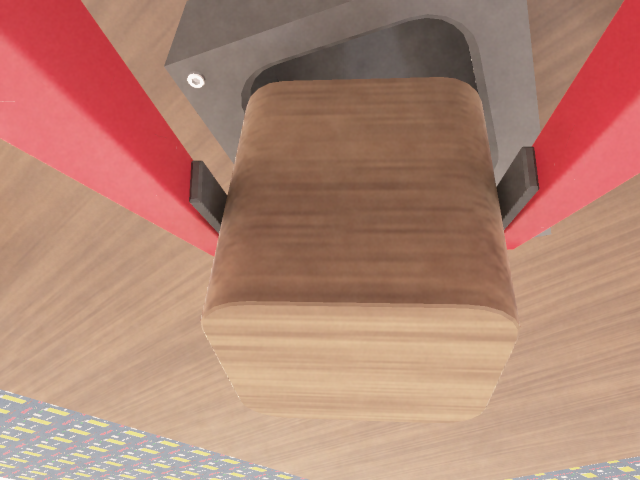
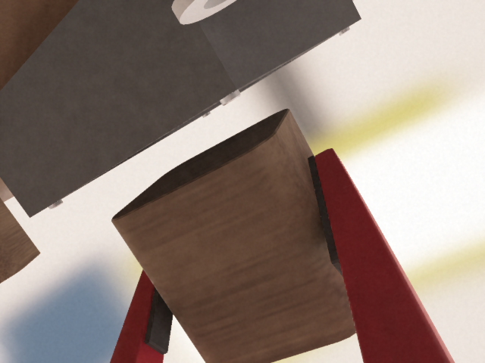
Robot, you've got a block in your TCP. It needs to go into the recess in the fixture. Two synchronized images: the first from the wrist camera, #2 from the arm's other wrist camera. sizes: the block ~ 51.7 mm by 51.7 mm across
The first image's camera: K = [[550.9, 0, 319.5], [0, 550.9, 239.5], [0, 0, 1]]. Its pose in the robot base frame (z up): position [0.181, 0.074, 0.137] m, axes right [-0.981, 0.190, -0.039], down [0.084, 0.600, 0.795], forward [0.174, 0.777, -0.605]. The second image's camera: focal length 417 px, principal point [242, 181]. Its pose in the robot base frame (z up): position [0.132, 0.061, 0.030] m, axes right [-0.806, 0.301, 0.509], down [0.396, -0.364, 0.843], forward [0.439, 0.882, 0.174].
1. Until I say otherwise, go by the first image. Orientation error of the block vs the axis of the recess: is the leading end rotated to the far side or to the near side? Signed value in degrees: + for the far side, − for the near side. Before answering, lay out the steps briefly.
If it were straight, the block would be seen about 45° from end-on
It's seen about 46° from end-on
Its rear end leans 46 - 45 = 1° to the far side, so its leading end points to the near side
Answer: -1
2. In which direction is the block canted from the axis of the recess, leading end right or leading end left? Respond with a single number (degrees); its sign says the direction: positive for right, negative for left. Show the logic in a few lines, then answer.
Leading end at [363, 165]
50 mm back along its center line: [358, 355]
If it were straight, that would be at [365, 353]
The difference has a component of 6.5 px left
At about 5.28 px/mm, that's 6.5 / 5.28 = 1.2 mm
Its rear end leans asin(1.2 / 50) = 1° that way, so its leading end points right
Answer: 1
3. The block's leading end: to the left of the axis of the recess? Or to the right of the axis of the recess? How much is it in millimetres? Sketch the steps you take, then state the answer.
Leading end at [363, 165], recess at [375, 135]
Gap along the axis ≈ 11.8 mm
Pushed straight in, it lands at [362, 133]
Its miss has a component of 12.3 px left
Scale that way ≈ 3.9 px/mm
Offset = 12.3 / 3.9 = 3.2 mm
Answer: Left, 3.2 mm
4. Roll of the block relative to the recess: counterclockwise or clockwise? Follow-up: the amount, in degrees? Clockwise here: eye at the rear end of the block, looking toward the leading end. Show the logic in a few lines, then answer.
Across its leading end, its midline runs from [259, 166] to [471, 164]
Matched to the recess, that would run from [268, 187] to [470, 141]
So it's rolled about 17° clockwise
Answer: Clockwise, 17°
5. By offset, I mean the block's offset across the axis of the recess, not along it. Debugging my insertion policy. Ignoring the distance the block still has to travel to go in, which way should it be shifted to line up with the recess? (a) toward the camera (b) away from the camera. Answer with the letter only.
b
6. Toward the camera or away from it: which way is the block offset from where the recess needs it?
Toward
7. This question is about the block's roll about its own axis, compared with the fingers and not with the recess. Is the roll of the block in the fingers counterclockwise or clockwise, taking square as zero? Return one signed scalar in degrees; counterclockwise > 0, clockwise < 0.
0
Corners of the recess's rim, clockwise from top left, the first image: [233, 83], [461, 9], [496, 179], [317, 219]
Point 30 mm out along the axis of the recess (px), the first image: [377, 225]
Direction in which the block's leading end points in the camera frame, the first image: [0.06, -0.80, 0.59]
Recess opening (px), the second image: [195, 118]
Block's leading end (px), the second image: [206, 158]
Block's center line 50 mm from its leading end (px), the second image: [286, 292]
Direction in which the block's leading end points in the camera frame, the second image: [-0.49, -0.85, -0.19]
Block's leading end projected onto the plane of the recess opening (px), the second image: [185, 124]
